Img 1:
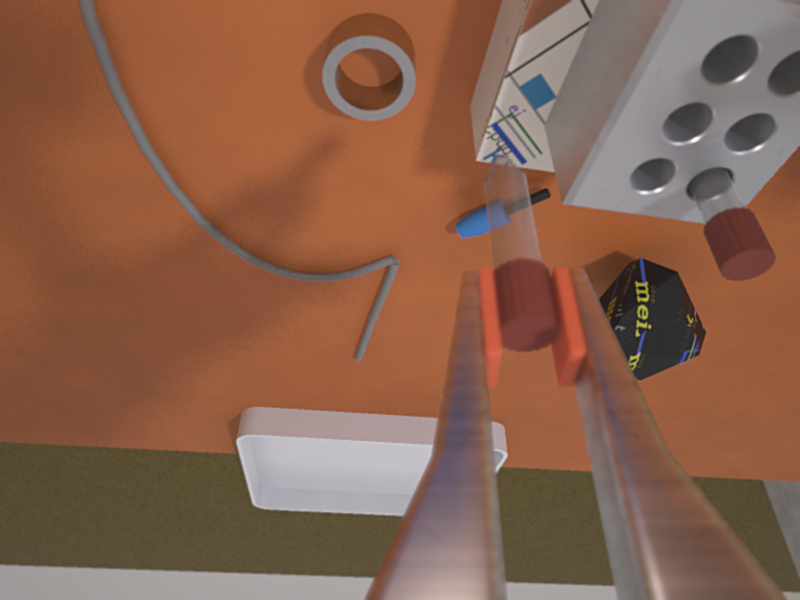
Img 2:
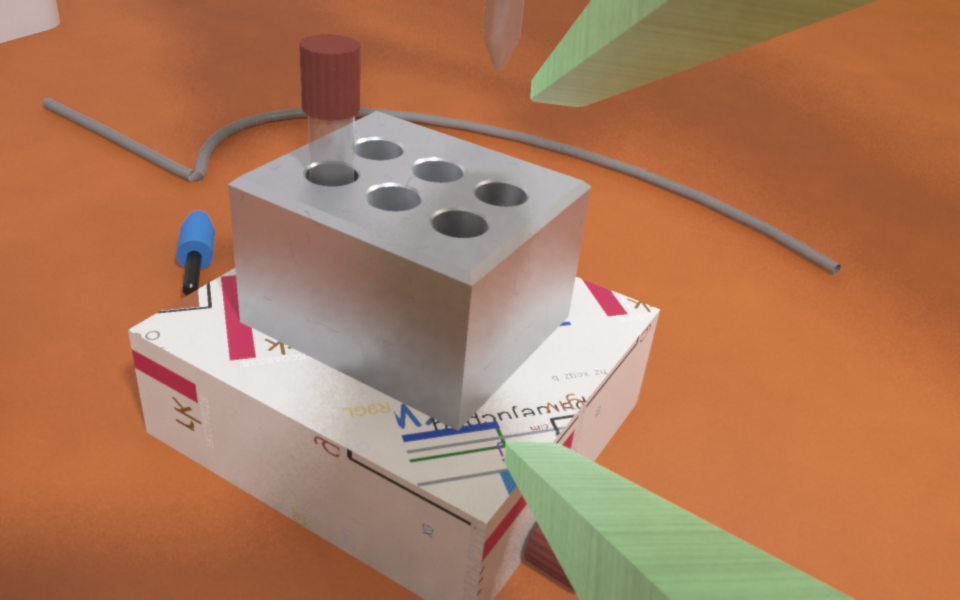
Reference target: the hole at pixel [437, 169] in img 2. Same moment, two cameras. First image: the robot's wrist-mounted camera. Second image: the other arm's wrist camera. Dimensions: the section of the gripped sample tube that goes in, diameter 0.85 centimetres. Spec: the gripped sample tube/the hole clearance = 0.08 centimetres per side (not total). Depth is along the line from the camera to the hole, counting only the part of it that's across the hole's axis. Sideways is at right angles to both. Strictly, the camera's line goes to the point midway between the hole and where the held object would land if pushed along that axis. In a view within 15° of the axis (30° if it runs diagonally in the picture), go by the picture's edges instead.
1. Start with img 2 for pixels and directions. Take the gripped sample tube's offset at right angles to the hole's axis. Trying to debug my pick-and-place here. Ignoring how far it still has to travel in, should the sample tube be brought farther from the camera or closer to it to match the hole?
Closer
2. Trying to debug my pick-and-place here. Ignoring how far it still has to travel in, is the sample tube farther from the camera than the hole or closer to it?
Farther
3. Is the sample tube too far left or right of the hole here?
right
